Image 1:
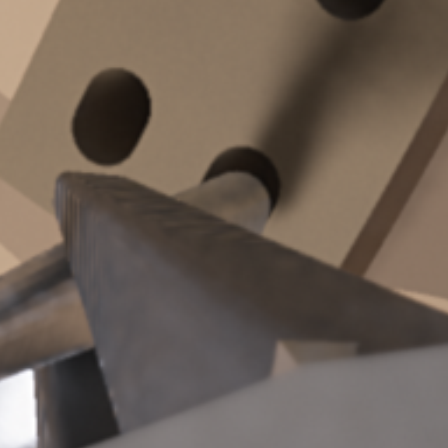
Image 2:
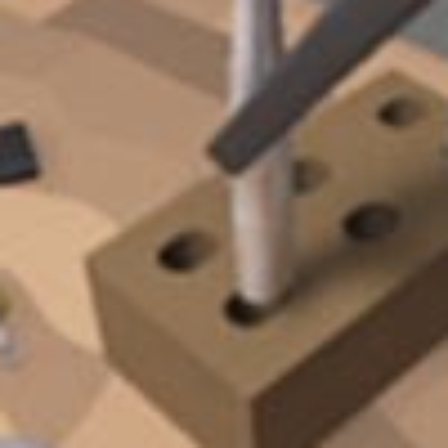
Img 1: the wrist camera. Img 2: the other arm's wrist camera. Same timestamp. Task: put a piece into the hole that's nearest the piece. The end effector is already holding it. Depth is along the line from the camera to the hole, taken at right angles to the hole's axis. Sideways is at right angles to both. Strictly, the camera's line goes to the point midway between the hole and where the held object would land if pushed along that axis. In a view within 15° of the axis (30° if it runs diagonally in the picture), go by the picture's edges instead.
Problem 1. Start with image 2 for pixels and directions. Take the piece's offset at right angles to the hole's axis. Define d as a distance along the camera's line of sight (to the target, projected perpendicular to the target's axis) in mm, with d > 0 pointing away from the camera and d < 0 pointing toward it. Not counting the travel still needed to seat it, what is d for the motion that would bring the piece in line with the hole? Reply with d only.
2.4
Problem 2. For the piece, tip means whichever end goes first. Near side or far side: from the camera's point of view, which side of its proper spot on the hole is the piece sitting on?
Near side
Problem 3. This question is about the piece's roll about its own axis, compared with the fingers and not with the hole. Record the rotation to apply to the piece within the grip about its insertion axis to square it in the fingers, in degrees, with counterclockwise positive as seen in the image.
+10°
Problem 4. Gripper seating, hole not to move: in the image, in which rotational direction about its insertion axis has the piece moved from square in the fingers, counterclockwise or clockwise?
Clockwise
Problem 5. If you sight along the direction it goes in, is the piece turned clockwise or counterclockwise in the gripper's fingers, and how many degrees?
Clockwise, 10 degrees
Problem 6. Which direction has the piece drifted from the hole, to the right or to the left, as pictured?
It has drifted to the right.
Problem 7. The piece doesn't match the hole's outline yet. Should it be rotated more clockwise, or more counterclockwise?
It should be rotated more clockwise.
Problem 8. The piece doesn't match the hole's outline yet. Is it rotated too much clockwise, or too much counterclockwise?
It's rotated too much counterclockwise.
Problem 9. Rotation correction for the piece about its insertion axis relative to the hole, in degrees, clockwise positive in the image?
+10
